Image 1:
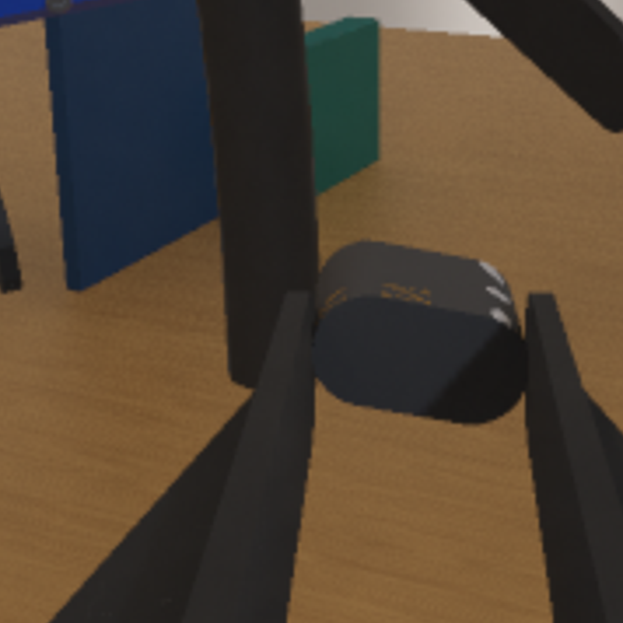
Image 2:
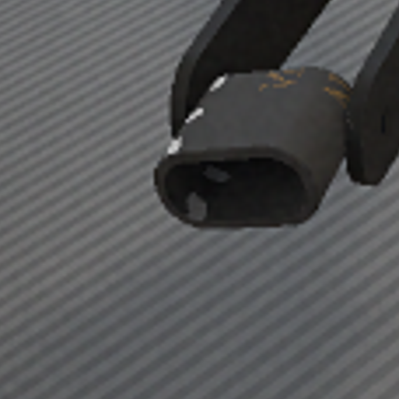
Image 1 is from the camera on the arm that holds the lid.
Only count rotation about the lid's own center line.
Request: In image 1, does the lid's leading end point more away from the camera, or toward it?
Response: Away
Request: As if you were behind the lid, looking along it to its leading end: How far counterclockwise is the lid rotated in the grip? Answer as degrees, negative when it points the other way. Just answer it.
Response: -11.8
